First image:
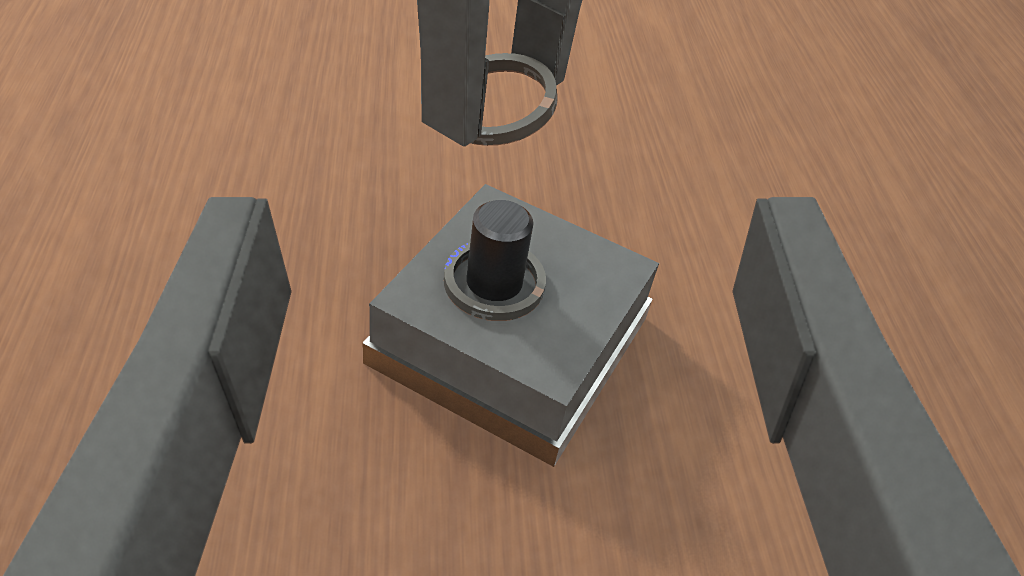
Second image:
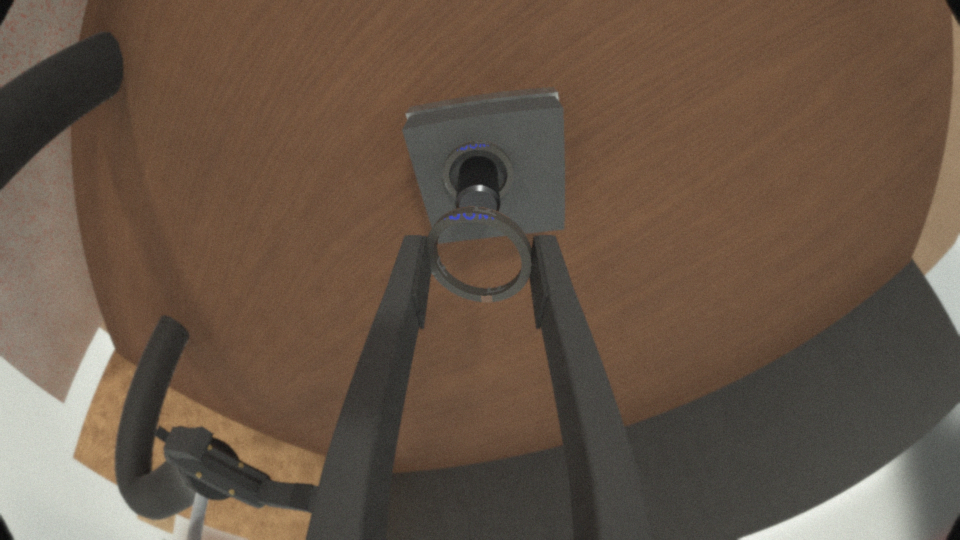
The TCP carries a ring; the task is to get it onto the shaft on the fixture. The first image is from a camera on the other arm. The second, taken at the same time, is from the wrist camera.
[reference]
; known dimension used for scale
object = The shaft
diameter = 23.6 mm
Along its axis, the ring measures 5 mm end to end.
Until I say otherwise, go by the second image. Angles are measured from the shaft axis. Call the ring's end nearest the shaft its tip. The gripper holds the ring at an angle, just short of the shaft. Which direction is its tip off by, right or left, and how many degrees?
Right, 13 degrees
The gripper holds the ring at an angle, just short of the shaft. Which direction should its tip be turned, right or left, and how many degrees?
Left, 13 degrees
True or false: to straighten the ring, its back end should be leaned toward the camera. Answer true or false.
false
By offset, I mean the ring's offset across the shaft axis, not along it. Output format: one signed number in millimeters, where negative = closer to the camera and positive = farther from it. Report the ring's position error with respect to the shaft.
-9.8
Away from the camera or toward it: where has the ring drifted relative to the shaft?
Toward it
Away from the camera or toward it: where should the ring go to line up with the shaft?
Away from it
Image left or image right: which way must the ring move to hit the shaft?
Image left
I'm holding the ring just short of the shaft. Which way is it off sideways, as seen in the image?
Right.
